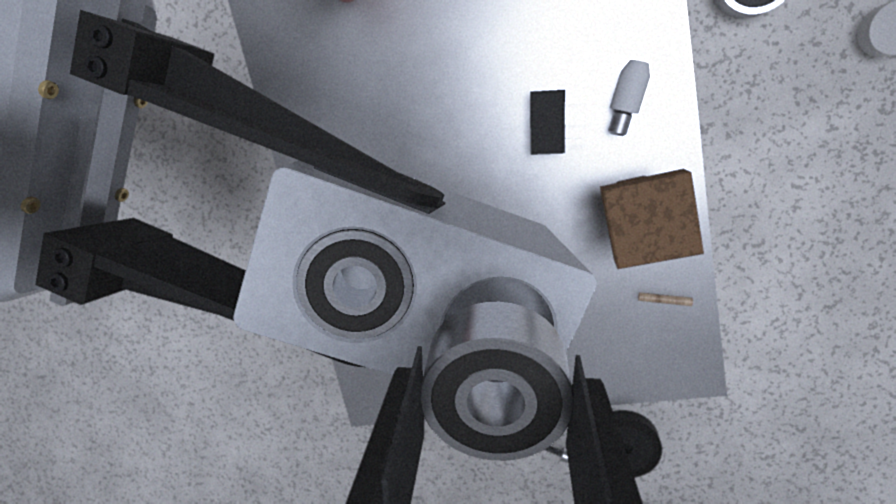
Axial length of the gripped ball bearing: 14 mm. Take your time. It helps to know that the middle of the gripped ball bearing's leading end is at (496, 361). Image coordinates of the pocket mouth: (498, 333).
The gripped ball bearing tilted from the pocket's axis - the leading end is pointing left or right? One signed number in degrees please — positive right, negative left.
10
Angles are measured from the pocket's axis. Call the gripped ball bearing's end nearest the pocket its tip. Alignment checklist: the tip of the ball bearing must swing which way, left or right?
left
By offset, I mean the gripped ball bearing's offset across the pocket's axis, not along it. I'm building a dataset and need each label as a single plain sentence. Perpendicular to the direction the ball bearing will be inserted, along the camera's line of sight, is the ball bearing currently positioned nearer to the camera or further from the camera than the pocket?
It is positioned nearer to the camera.
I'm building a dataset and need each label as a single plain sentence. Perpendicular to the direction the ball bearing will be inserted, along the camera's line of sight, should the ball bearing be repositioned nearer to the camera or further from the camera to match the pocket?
It should be repositioned further from the camera.
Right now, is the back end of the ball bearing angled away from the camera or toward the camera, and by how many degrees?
Away from the camera, 5 degrees
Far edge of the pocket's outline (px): (512, 381)
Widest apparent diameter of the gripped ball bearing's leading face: 137 px
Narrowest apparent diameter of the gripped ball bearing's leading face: 113 px
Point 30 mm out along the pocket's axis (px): (517, 392)
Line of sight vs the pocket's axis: 26 degrees
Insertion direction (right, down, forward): [-0.04, -0.27, 0.96]
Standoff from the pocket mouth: 24.9 mm
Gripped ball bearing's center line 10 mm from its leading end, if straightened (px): (503, 385)
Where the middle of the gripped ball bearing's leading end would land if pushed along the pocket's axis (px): (484, 317)
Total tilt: 11 degrees
